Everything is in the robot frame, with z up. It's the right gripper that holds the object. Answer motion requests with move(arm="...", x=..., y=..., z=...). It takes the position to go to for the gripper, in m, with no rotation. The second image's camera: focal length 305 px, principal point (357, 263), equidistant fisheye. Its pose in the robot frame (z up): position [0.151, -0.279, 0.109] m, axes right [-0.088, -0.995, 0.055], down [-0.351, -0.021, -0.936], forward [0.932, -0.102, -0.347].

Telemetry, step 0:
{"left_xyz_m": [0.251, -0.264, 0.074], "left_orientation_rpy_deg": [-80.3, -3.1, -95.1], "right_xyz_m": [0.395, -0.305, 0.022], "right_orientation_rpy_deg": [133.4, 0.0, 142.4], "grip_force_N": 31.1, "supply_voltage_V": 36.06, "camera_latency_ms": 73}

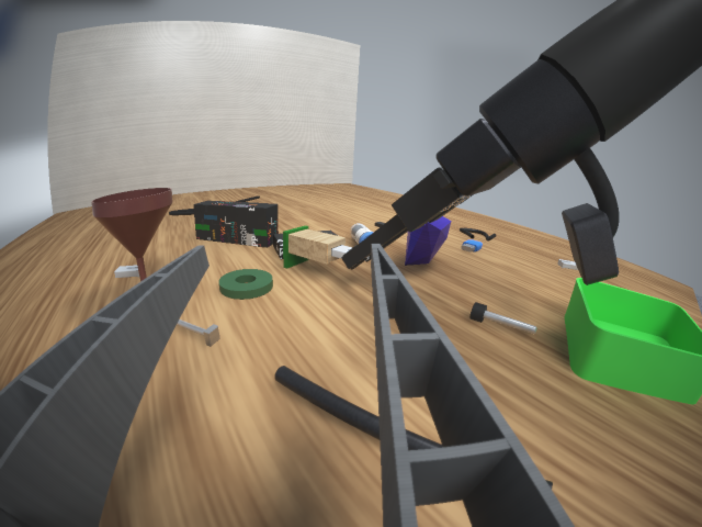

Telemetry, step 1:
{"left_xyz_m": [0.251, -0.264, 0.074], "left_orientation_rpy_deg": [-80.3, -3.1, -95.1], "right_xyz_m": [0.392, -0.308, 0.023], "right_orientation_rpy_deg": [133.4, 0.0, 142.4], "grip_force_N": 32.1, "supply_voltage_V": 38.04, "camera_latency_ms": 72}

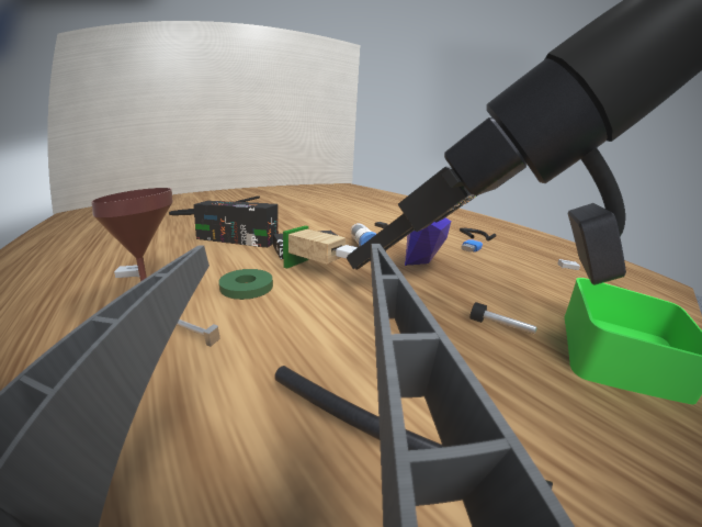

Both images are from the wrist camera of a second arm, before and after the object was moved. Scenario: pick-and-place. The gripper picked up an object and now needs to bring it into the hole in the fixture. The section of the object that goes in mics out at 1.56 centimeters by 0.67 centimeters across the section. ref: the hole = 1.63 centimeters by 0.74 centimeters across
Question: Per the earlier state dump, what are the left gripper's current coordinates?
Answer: [0.251, -0.264, 0.074]
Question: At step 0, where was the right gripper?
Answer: [0.395, -0.305, 0.022]
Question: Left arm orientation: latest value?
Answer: [-80.3, -3.1, -95.1]
